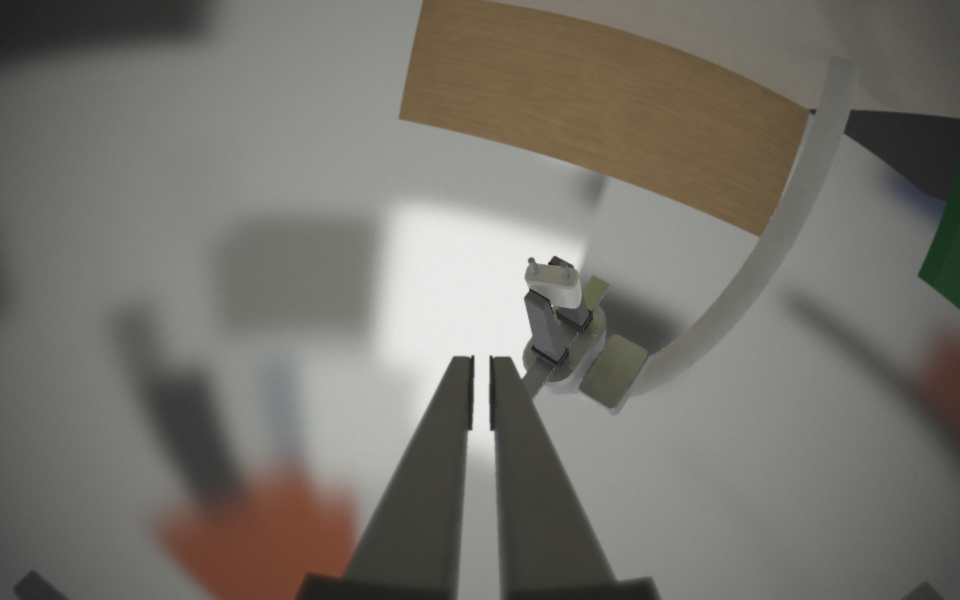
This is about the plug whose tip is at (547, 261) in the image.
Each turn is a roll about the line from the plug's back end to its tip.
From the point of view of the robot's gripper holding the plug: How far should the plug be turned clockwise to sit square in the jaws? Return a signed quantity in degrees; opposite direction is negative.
-21
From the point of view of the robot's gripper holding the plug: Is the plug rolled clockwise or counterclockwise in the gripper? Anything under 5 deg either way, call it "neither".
clockwise
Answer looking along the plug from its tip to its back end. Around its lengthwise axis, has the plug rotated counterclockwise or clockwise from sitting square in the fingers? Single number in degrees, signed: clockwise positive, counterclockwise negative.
-21
